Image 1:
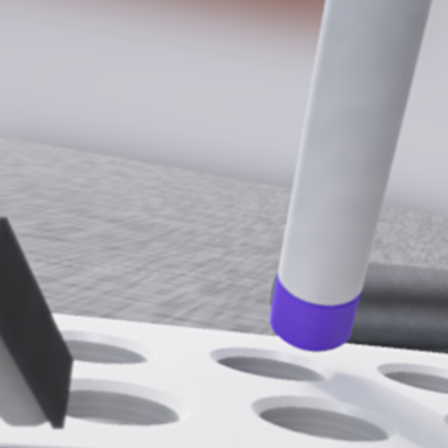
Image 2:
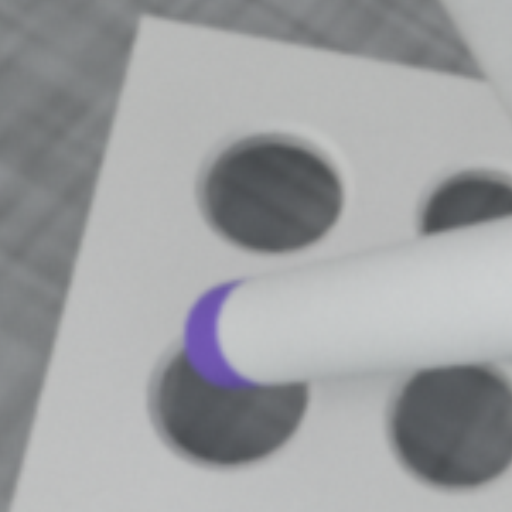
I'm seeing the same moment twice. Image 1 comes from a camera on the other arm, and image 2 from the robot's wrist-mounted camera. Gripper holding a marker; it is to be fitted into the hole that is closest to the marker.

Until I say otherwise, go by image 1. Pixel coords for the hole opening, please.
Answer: (272, 363)
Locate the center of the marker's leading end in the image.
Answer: (310, 328)
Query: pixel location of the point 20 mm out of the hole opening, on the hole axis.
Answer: (288, 264)
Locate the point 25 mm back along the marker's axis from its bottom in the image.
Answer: (331, 225)
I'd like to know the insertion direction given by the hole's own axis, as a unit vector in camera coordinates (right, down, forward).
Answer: [-0.17, 0.96, 0.22]
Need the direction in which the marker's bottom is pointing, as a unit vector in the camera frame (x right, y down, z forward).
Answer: [-0.17, 0.73, 0.66]
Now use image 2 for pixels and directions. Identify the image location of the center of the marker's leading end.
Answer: (234, 335)
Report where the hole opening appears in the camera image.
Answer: (234, 392)
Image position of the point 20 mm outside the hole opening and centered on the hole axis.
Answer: (231, 357)
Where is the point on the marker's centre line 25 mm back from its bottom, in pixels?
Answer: (313, 321)
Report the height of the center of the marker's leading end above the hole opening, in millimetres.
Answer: 7.7
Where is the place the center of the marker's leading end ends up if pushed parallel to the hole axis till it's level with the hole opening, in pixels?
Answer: (235, 349)
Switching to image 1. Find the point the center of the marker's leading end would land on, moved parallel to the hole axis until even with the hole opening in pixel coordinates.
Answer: (304, 365)
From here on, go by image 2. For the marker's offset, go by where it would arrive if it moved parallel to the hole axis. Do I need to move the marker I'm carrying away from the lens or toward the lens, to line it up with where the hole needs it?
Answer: I need to move it toward the lens.
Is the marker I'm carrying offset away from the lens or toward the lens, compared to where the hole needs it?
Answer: It's offset away from the lens.
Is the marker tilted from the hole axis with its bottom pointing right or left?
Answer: left
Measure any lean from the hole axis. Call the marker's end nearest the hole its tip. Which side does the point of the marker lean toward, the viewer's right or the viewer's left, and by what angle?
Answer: The viewer's left, 25°
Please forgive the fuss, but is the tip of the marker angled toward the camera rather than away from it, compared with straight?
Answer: No
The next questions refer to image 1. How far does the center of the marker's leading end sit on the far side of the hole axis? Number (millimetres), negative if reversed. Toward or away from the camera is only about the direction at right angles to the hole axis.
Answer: 3.2
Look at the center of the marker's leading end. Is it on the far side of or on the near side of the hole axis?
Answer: far side
